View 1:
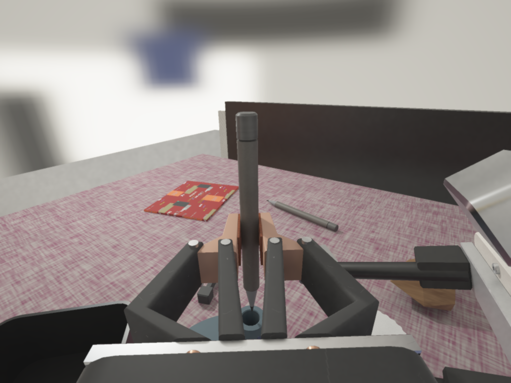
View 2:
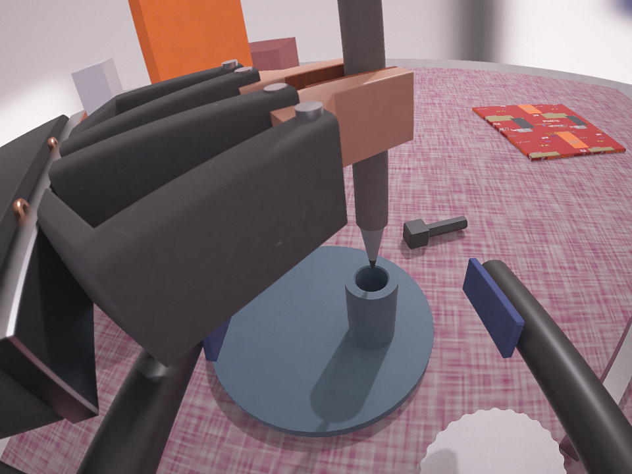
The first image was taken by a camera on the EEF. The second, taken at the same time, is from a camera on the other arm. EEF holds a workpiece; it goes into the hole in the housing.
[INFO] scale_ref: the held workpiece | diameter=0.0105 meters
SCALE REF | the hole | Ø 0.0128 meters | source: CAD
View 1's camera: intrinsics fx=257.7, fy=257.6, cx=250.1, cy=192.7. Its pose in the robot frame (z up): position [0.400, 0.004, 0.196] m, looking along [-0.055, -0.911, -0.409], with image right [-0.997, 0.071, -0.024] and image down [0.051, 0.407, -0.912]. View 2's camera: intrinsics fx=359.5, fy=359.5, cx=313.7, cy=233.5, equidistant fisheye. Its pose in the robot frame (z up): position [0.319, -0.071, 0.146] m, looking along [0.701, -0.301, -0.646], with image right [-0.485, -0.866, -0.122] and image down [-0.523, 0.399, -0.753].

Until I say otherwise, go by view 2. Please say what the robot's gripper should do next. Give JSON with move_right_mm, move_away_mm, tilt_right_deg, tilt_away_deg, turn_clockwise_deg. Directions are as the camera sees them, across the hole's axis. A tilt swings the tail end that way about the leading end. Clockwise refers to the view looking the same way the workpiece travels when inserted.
{"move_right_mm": -0.5, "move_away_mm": 1.0, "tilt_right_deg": 0, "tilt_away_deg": 0, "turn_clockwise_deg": 0}
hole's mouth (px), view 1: (250, 317)
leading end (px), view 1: (252, 310)
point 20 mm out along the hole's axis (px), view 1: (249, 295)
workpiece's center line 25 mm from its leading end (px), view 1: (251, 282)
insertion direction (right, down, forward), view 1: [0.02, 0.91, 0.41]
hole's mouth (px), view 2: (371, 278)
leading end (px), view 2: (372, 268)
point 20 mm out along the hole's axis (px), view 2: (370, 238)
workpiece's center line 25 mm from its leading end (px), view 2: (371, 214)
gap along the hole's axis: 6.3 mm
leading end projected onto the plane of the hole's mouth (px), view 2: (372, 280)
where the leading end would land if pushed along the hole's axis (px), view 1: (252, 317)
